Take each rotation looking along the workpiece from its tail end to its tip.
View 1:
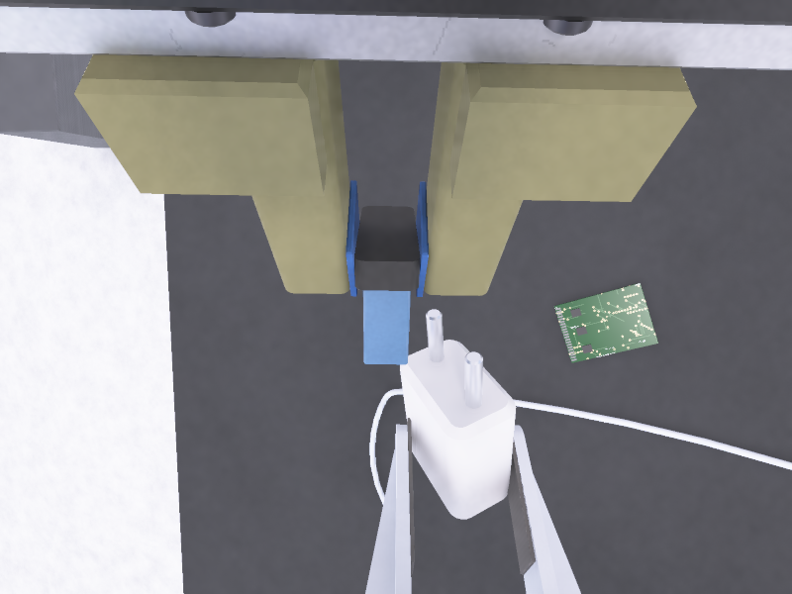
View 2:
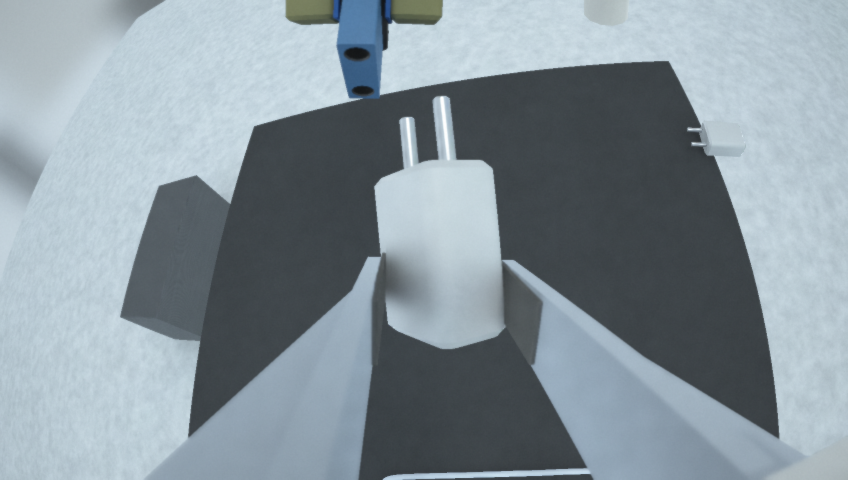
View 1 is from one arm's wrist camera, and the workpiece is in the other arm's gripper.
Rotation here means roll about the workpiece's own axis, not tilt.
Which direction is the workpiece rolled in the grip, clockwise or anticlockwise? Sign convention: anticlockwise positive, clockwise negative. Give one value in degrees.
-26
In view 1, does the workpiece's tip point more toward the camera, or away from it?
Toward
